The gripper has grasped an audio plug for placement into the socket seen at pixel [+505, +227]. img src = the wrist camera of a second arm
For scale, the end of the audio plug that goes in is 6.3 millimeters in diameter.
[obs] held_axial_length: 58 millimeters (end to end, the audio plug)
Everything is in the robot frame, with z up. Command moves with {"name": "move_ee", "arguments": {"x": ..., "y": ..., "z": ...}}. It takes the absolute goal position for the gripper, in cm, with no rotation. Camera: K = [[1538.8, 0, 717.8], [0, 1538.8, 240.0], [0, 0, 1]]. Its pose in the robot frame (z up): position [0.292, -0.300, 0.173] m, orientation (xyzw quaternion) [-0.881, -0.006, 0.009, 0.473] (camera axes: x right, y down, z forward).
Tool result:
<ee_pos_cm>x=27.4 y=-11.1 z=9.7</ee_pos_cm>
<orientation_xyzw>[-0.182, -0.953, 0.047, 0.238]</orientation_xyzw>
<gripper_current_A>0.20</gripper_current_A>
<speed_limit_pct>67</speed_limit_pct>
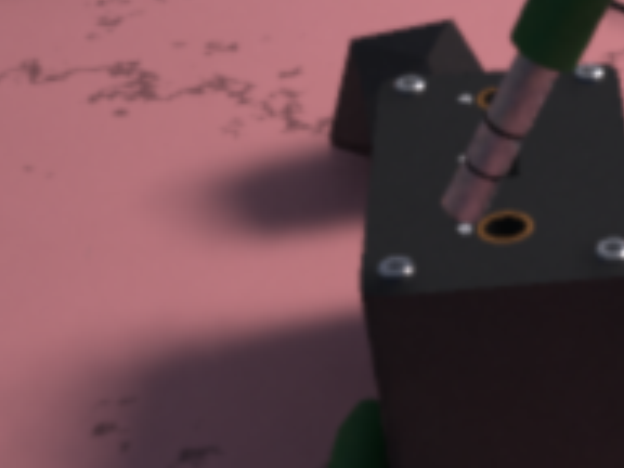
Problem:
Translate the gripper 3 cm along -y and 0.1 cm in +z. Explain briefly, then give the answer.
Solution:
Now at x=27.4 y=-11.1 z=9.7
Move by x=0.0 y=-3.0 z=0.1
x: 27.4 + 0.0 = 27.4
y: -11.1 - 3.0 = -14.1
z: 9.7 + 0.1 = 9.8
So: {"name": "move_ee", "arguments": {"x": 27.4, "y": -14.1, "z": 9.8}}

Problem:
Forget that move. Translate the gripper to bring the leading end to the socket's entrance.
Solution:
{"name": "move_ee", "arguments": {"x": 27.8, "y": -9.9, "z": 8.7}}
